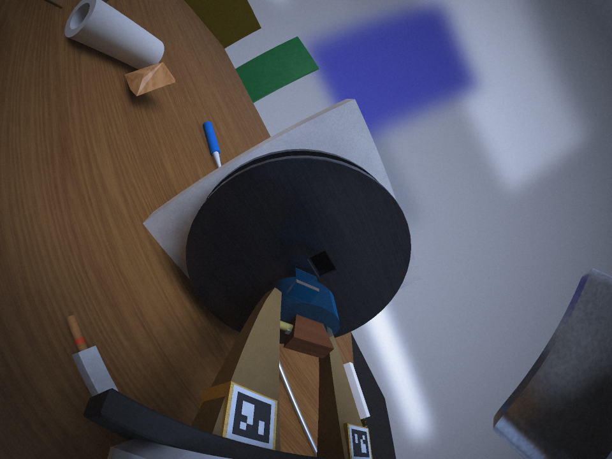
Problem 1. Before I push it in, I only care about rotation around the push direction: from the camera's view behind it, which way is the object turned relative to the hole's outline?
Counterclockwise
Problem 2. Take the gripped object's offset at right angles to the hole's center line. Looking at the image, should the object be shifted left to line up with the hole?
No
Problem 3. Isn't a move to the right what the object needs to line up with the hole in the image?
Yes
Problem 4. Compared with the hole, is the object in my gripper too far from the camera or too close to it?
It's too far from the camera.
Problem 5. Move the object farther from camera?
No
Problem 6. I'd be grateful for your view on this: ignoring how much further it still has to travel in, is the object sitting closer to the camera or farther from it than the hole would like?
farther
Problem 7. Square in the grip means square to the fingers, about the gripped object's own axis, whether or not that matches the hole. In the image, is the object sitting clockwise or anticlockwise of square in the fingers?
anticlockwise
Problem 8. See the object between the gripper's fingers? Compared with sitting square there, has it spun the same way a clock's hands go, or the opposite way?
It has spun the opposite way to a clock's hands, by 18°.
